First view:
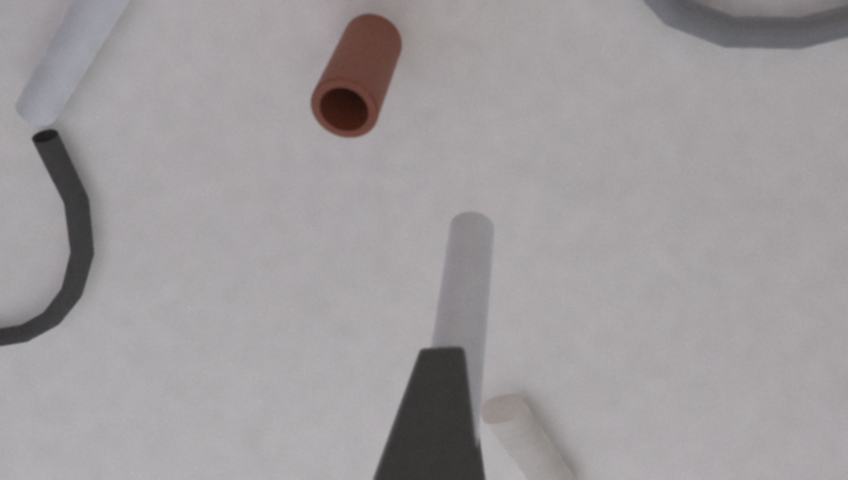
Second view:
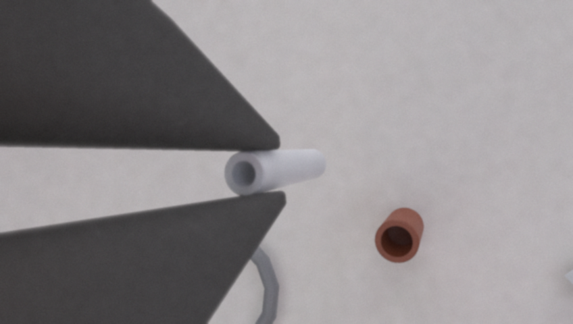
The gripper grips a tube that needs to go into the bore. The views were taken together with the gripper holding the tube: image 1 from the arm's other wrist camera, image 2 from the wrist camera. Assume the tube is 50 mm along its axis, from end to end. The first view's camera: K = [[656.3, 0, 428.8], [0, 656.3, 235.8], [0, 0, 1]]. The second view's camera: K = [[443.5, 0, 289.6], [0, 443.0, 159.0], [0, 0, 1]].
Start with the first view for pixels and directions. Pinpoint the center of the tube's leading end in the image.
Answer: [472, 229]
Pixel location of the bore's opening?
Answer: [344, 109]
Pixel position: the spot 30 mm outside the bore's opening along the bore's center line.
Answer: [303, 206]
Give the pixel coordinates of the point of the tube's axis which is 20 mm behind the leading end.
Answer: [463, 298]
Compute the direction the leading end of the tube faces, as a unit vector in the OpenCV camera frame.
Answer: [0.12, -0.66, 0.74]
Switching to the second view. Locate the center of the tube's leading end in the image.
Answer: [311, 164]
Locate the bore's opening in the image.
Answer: [396, 241]
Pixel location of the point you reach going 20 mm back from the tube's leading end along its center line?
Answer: [290, 167]
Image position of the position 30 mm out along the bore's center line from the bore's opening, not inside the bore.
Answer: [383, 265]
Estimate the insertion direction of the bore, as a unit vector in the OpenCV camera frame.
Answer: [0.33, -0.03, 0.94]
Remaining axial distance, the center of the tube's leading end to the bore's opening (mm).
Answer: 5.8 mm
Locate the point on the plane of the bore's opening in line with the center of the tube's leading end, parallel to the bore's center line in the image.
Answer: [316, 163]
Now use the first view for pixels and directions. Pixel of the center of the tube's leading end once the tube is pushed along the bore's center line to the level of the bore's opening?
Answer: [474, 211]
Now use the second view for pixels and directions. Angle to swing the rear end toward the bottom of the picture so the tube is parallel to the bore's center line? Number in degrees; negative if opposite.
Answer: 0
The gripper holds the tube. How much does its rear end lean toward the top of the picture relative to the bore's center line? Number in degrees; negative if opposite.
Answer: 0
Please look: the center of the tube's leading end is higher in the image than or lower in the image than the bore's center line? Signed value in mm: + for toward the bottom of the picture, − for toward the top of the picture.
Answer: -24.1
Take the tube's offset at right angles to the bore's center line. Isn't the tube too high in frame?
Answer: Yes
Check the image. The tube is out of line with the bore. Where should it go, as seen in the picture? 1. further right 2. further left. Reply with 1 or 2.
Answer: 1
